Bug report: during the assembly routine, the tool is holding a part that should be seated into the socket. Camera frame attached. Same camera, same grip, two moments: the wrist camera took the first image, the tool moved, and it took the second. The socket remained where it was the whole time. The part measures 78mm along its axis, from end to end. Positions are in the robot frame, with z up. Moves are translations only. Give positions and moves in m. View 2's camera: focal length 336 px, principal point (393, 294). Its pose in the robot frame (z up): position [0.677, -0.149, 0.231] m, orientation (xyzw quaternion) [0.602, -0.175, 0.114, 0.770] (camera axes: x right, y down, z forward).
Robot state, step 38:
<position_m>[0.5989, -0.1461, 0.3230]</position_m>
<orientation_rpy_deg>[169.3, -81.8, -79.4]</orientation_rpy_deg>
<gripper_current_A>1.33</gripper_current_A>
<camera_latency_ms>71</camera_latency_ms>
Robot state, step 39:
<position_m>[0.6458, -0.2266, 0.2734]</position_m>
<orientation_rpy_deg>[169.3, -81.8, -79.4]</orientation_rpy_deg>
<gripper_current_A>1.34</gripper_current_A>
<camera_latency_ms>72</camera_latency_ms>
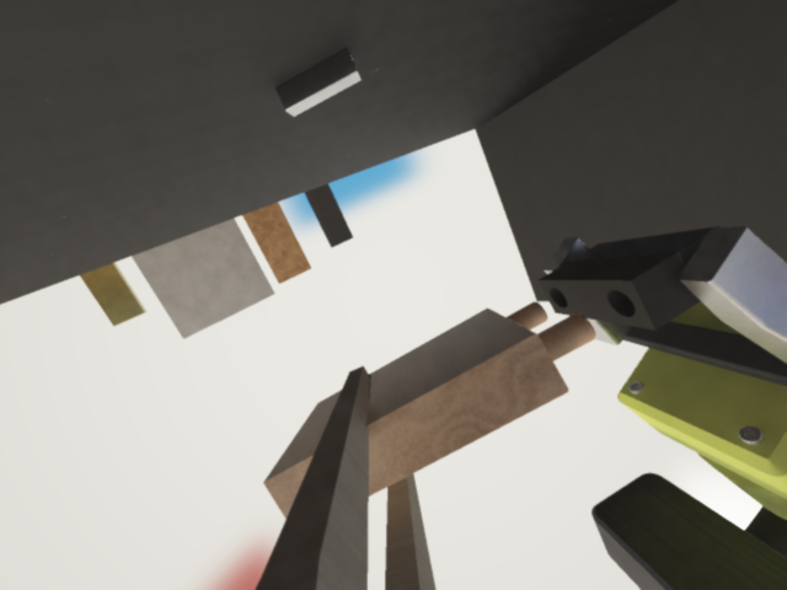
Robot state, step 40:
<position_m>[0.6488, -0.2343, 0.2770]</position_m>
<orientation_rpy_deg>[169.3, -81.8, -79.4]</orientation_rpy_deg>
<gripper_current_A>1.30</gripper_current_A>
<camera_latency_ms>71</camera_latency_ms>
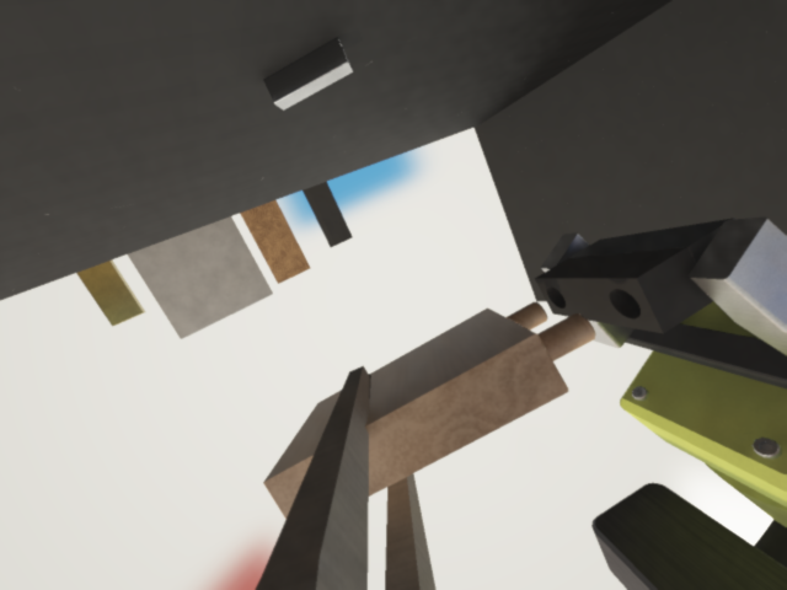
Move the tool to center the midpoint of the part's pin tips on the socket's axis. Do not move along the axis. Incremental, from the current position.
[0.0000, 0.0000, -0.0003]

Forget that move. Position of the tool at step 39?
[0.6458, -0.2266, 0.2734]
